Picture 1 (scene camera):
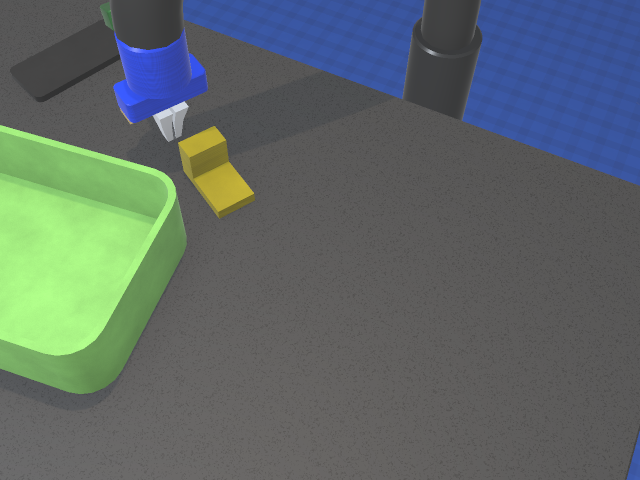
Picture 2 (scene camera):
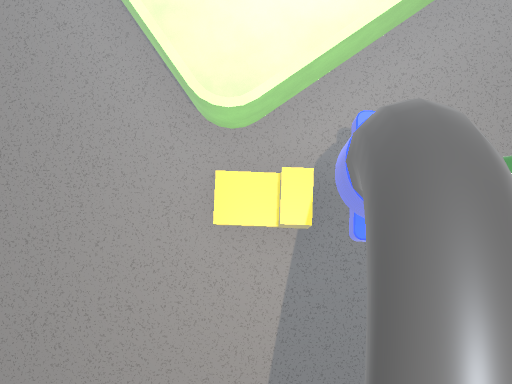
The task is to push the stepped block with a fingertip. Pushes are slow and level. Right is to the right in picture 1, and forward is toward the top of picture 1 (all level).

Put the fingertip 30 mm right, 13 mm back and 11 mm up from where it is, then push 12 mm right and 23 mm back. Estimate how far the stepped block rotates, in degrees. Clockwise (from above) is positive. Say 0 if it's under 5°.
0
